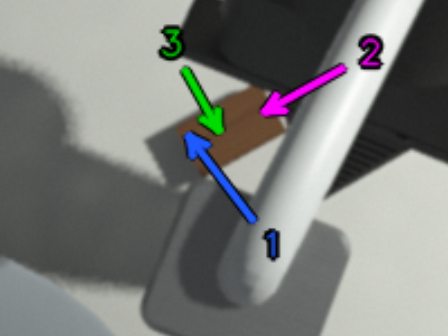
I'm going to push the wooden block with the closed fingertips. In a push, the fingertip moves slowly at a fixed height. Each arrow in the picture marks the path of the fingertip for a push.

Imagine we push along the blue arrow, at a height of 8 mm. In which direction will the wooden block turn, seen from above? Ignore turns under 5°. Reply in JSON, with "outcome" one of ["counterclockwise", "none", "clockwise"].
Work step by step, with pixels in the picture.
The push goes from (252, 219) to (189, 136).
In the picture, it goes mostly up.
The center of mass is at (230, 130).
The push's line passes left of the center of mass.
Pushing up, left of the center of mass, turns it clockwise.
Answer: {"outcome": "clockwise"}
